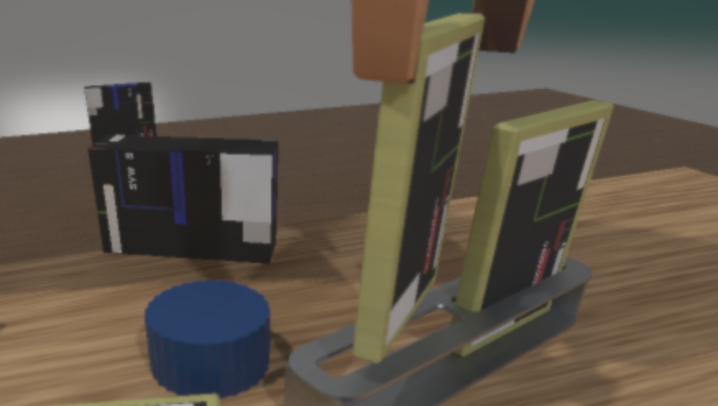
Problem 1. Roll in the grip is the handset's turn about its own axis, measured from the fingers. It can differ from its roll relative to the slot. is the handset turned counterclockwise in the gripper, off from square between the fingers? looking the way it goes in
yes

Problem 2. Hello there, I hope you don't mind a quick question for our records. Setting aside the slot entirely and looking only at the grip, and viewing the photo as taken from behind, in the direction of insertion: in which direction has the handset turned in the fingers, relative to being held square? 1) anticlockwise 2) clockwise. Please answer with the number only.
1

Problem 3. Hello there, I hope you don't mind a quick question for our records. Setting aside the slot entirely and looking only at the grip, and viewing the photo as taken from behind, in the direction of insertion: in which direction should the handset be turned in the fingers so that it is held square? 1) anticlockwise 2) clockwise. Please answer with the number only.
2

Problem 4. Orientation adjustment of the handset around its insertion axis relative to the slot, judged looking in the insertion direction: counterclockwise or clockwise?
clockwise

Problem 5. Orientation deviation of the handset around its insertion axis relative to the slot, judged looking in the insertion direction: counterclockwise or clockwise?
counterclockwise

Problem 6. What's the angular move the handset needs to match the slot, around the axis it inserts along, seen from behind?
24 degrees clockwise
